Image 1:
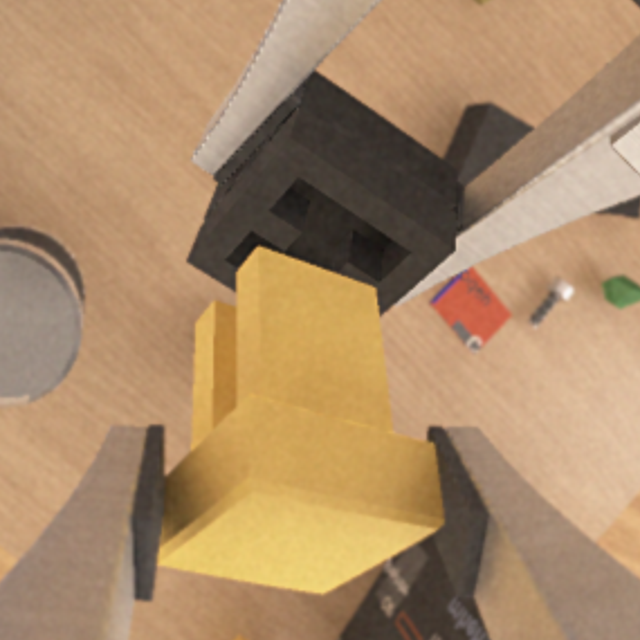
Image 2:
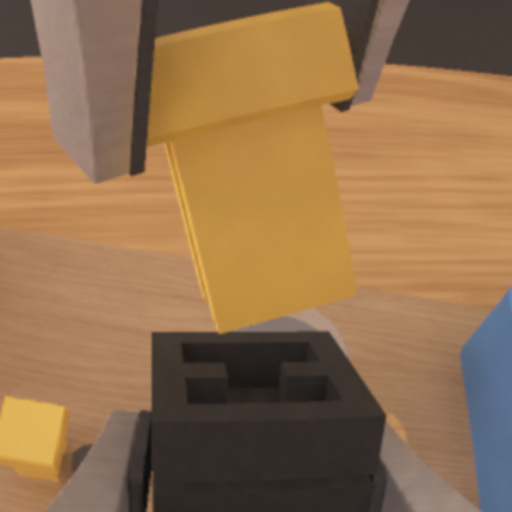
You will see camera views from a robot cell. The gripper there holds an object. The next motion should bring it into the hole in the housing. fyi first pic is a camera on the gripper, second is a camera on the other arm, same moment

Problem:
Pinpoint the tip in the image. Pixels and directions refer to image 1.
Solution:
(284, 305)
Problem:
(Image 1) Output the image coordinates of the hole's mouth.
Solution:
(316, 256)
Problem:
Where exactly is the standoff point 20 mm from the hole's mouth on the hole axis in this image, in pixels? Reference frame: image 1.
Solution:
(294, 348)
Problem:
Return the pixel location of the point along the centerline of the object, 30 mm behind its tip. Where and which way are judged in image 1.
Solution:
(291, 491)
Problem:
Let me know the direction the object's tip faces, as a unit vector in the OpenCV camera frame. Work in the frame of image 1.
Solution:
[0.03, -0.73, 0.68]
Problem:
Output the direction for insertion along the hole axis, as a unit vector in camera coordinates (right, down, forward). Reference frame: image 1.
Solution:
[0.25, -0.62, 0.75]
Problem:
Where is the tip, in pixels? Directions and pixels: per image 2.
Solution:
(273, 293)
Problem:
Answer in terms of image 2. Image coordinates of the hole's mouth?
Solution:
(255, 369)
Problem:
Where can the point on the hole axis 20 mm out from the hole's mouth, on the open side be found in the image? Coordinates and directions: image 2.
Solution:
(263, 238)
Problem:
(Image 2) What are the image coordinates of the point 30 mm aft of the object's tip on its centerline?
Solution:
(227, 89)
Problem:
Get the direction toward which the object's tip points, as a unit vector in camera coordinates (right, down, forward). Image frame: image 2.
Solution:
[0.24, 0.94, 0.26]
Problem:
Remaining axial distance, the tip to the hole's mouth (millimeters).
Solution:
11 mm
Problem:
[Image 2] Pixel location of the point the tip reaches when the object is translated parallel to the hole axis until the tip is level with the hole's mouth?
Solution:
(268, 363)
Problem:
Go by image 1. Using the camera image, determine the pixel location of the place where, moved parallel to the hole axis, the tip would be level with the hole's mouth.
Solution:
(296, 257)
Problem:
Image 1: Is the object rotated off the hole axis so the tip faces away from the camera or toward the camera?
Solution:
Toward
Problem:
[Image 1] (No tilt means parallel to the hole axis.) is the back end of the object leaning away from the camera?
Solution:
yes
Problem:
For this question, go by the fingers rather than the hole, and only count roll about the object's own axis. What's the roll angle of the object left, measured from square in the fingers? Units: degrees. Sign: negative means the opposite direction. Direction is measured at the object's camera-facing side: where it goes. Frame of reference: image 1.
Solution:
-26
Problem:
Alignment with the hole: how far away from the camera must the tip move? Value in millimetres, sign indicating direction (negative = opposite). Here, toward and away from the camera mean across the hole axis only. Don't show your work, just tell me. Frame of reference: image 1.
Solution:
-1
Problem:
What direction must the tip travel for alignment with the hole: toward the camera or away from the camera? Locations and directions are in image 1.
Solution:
Toward
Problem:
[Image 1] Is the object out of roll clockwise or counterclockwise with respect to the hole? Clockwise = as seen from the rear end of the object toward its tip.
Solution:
Counterclockwise
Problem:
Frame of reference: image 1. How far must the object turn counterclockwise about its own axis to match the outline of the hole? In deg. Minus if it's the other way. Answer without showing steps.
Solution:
-3
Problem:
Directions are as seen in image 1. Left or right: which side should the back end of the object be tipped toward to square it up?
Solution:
Left
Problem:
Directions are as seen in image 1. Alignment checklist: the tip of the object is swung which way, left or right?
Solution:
left
